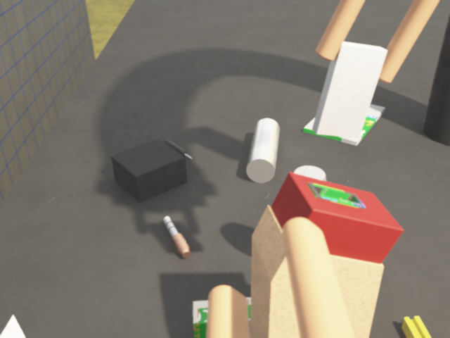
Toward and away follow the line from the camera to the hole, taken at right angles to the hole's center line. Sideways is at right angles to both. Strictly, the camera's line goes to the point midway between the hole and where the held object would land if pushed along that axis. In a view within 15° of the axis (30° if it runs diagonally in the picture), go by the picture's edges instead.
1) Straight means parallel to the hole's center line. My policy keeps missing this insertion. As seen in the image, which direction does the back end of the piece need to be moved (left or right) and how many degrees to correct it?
Right, 11.4 degrees

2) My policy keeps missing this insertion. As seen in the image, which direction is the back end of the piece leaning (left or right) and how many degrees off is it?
Left, 11.4 degrees

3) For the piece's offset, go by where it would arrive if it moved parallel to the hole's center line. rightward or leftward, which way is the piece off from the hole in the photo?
leftward

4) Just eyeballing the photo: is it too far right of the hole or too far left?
It's too far left.

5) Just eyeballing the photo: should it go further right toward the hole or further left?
It should go further right.

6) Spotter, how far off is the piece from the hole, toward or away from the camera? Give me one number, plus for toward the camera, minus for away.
-21 mm

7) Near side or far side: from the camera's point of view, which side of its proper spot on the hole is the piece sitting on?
Far side

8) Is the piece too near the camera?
No
